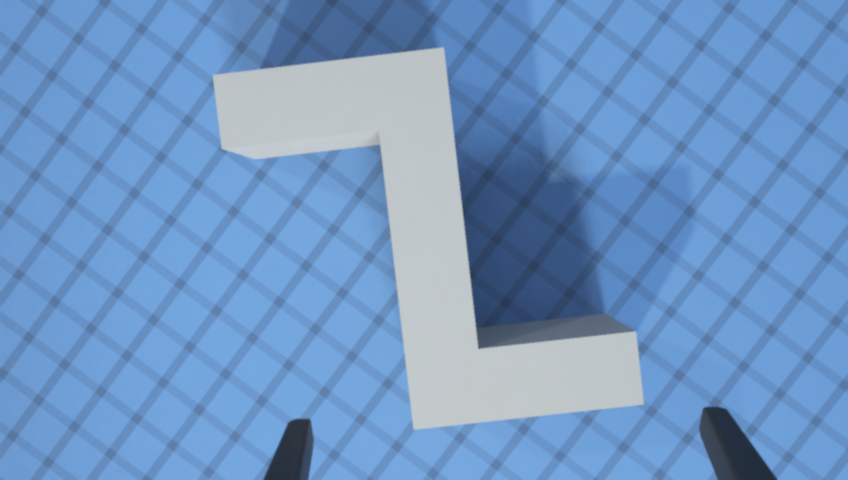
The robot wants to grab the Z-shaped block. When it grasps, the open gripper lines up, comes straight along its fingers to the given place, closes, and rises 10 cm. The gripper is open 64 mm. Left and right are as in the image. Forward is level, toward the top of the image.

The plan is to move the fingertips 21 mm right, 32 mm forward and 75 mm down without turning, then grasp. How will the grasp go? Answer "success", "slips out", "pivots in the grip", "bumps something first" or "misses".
bumps something first
